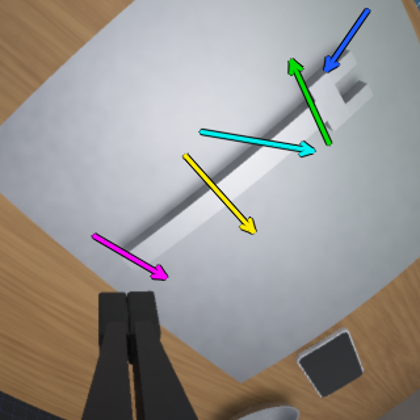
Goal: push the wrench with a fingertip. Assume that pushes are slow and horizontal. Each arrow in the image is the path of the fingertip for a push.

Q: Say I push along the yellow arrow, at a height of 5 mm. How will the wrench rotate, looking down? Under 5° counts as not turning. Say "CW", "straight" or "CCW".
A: CCW
